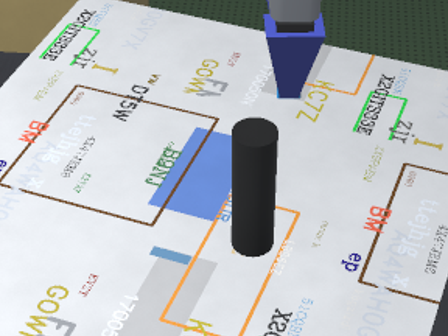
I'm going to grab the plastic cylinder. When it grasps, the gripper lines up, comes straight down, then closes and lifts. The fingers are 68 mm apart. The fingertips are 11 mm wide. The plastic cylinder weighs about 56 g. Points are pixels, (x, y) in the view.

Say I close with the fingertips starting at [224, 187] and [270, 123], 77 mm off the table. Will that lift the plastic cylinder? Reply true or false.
true
